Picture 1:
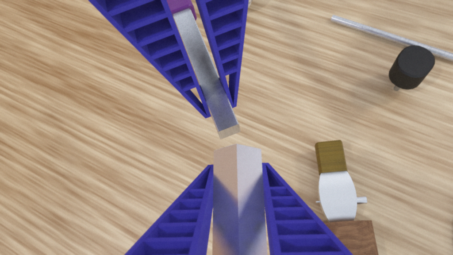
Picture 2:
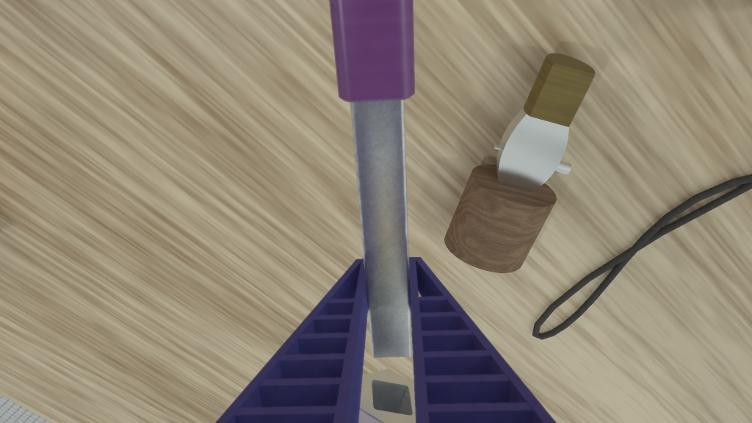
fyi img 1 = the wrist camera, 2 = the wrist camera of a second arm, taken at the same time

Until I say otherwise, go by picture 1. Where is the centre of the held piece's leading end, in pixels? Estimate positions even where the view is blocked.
(237,154)
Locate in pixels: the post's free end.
(229,131)
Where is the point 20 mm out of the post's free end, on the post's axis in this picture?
(246,175)
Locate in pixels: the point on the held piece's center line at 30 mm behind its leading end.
(239,233)
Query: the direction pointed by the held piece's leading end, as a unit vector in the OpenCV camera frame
[-0.01, -0.88, 0.48]
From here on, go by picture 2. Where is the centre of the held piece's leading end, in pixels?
(391,397)
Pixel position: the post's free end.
(391,342)
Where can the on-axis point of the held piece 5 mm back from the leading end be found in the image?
(385,411)
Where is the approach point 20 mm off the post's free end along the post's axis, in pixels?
(394,395)
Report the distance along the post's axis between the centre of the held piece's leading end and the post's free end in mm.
12.6 mm
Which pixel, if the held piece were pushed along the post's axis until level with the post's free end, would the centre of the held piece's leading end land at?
(389,362)
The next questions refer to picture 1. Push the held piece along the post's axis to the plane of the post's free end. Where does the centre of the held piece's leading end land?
(226,127)
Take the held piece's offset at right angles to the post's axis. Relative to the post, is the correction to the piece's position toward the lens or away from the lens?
Away from the lens
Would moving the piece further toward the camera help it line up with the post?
No
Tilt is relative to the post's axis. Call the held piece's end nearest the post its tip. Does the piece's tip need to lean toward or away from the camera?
It needs to lean toward the camera.
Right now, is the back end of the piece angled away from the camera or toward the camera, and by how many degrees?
Toward the camera, 9.1 degrees
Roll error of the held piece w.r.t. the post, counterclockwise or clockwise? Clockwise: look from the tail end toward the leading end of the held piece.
clockwise
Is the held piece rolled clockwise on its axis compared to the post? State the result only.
yes
